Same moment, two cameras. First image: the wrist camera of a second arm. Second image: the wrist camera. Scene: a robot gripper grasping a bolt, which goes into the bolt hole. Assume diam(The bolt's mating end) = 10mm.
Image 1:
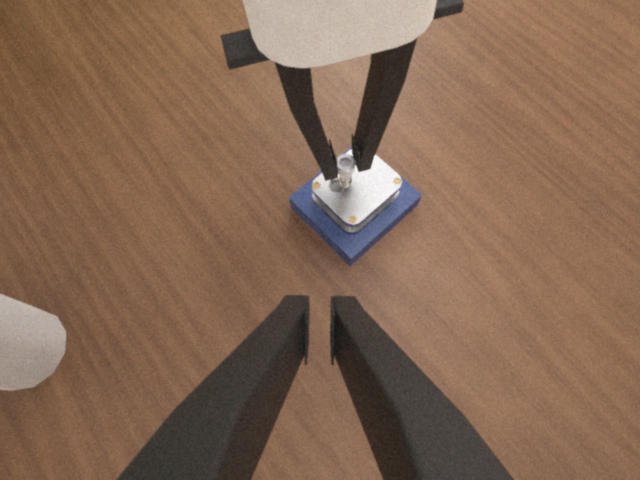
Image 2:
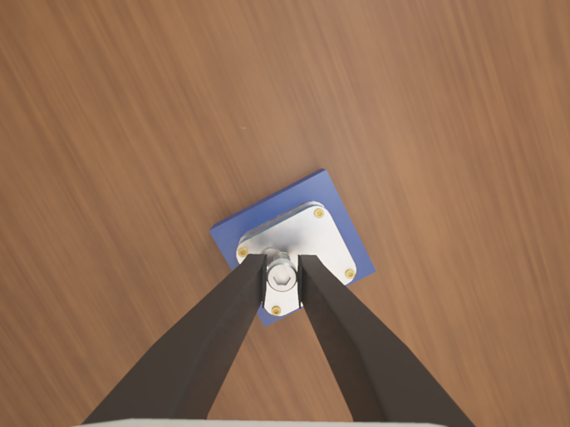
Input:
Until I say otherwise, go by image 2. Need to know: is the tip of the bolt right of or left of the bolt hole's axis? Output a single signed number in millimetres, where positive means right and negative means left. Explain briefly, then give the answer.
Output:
Tip at (282, 259), bolt hole at (270, 258)
Gap along the axis ≈ 1.2 mm
Pushed straight in, it lands at (282, 259)
Its miss has a component of 11.4 px right
Scale that way ≈ 1.72 px/mm
Offset = 11.4 / 1.72 = 6.6 mm
Answer: +6.6
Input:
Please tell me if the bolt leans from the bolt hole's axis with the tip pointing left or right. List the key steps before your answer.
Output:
Tip at (282, 259)
20 mm back along its center line: (282, 271)
If it were straight, that would be at (283, 271)
The difference has a component of 1.5 px left
At about 1.92 px/mm, that's 1.5 / 1.92 = 0.8 mm
Its tail end leans asin(0.8 / 20) = 2° that way, so its tip points right
Answer: Right
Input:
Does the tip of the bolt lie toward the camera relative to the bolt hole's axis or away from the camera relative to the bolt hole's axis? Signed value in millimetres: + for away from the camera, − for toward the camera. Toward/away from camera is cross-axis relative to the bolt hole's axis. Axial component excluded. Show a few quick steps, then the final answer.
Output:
Image 2: tip at (282, 259), bolt hole at (270, 258)
Image 1: tip at (345, 182), bolt hole at (337, 184)
Let g be the gap along the axis, d the offset away from image 2's camera, and s the offset to the right in image 2
s ≈ 6.6 mm
In image 2 it looks 0.7 mm out along the axis: 0.31 g + 0.95 d - 0.05 s = 0.7
In image 1 it looks 2.1 mm out along the axis: 0.49 g - 0.82 d + 0.31 s = 2.1
Solving: g = 1.2 mm, d = 0.7 mm
Answer: +0.7
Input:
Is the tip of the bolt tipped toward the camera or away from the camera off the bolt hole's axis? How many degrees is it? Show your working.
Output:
If it were straight, the bolt would be seen about 19° from end-on
It's seen about 17° from end-on
Its tail end leans 19 - 17 = 2° toward the camera, so its tip points away from the camera
Answer: Away, 2°
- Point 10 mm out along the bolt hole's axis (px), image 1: (337, 178)
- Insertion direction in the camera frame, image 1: [0.02, 0.37, 0.93]
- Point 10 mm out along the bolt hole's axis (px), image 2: (270, 264)
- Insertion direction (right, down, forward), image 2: [-0.03, -0.18, 0.98]
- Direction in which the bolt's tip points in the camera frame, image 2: [0.00, -0.16, 0.99]
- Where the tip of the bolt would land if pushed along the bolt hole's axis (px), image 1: (345, 183)
